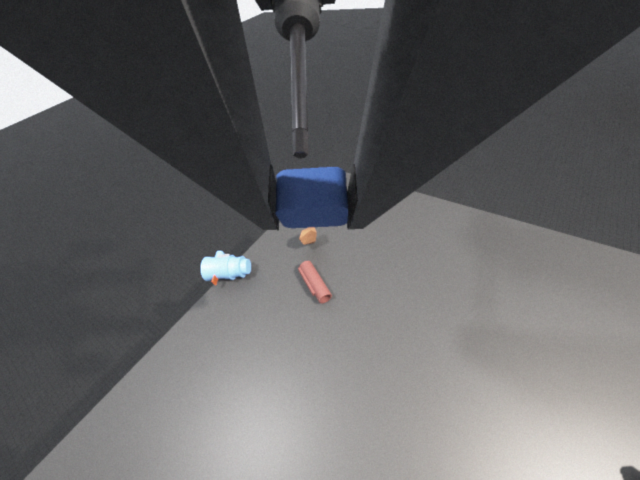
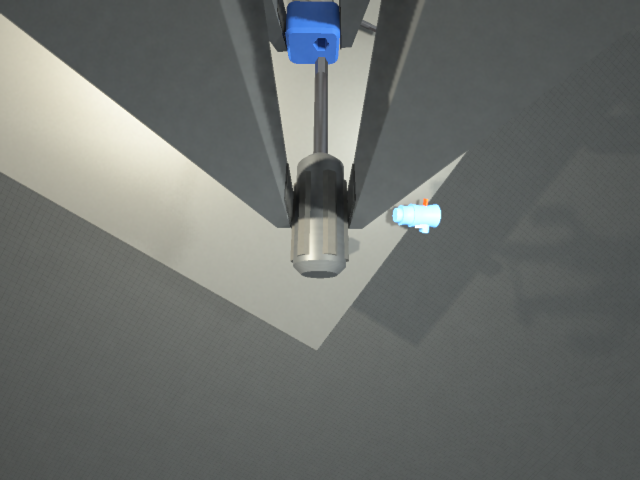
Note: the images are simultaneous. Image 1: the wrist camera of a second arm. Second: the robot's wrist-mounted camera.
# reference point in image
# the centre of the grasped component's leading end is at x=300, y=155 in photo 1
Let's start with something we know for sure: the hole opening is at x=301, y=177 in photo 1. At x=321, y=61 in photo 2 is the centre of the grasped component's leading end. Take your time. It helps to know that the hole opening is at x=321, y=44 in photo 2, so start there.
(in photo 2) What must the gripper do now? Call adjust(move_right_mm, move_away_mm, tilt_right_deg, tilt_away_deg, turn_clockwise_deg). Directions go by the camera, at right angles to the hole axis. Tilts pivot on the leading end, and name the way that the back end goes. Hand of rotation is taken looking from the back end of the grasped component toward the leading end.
adjust(-0.2, -0.1, 0, 8, 0)
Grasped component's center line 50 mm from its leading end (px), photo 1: x=297, y=42
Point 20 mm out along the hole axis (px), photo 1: x=301, y=132
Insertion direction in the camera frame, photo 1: [0.02, 0.96, -0.28]
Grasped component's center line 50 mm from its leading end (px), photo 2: x=320, y=149
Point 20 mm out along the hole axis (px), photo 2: x=320, y=80
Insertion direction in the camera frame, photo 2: [0.01, -0.98, 0.18]
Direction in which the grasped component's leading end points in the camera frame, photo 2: [0.01, -0.95, 0.32]
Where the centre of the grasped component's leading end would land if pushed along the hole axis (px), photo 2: x=321, y=44
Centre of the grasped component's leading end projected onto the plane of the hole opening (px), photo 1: x=300, y=177

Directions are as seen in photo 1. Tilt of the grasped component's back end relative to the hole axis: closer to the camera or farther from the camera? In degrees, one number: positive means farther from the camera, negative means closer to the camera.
-8

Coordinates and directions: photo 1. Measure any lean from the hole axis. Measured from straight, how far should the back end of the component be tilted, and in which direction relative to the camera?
8°, away from the camera
